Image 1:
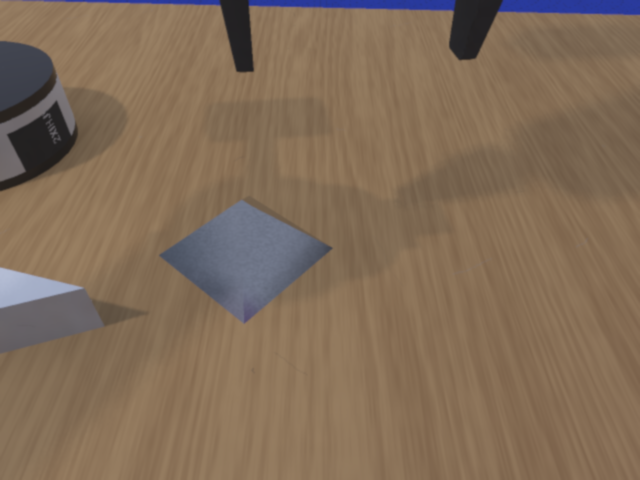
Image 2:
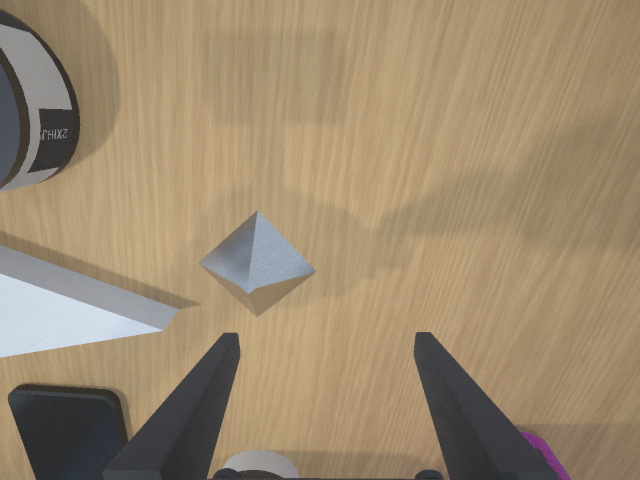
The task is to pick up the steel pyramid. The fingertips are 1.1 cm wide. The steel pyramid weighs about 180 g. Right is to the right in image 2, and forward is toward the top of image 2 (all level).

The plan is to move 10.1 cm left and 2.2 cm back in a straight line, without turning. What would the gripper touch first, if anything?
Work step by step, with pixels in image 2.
Path of the gripper's tip: [326, 343] to [68, 386]
Height above the table: 7.6 cm to 7.6 cm
Nothing is in the way.
Answer: Nothing
